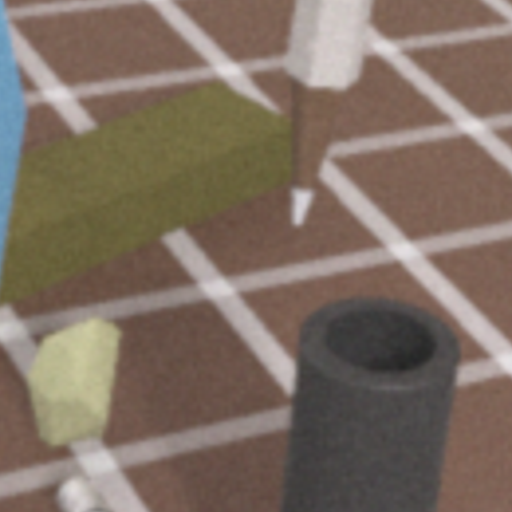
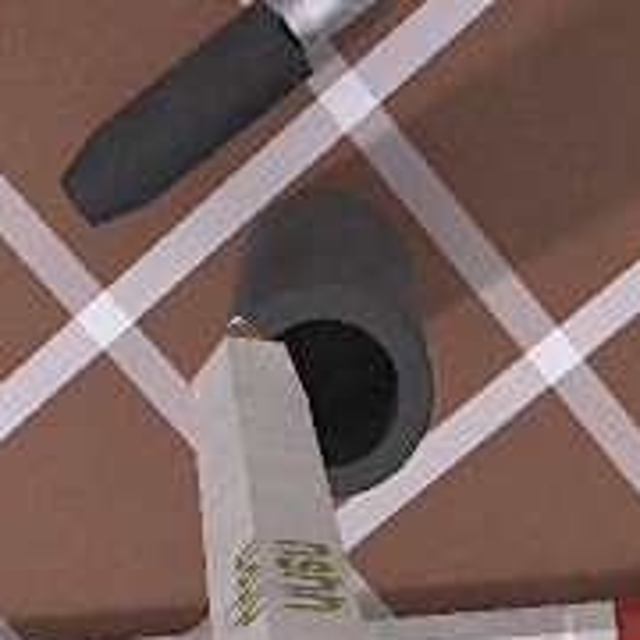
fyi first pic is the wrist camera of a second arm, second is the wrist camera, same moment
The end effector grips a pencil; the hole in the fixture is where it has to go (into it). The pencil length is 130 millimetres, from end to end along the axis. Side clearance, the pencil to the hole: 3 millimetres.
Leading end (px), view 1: (296, 223)
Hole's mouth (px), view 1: (380, 340)
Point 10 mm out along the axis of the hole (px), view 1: (388, 278)
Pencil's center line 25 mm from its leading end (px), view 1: (326, 49)
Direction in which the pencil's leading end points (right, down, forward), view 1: [-0.17, 0.92, 0.34]
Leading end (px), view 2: (237, 321)
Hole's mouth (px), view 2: (324, 394)
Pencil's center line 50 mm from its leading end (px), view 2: (268, 504)
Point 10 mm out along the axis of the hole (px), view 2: (324, 420)
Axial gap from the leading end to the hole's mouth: 20.5 mm
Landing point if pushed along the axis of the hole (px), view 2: (245, 276)
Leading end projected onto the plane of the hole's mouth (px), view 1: (282, 353)

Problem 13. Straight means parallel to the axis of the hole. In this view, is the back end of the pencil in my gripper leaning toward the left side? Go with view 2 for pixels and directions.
No

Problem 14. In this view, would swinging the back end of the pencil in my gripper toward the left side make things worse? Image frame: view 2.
No

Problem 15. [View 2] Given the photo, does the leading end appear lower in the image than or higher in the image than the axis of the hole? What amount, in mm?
Higher, 12.0 mm

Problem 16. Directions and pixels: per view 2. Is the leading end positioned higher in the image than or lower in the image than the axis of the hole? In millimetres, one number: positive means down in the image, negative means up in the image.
-12.0

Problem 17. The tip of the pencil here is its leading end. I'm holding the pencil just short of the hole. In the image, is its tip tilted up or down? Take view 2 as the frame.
Up

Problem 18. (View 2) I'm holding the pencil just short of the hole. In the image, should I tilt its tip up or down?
Down

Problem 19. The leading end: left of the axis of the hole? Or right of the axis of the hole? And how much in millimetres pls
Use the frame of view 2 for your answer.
Left, 7.9 mm

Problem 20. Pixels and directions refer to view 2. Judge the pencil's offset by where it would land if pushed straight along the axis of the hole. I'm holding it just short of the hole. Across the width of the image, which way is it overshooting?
To the left.
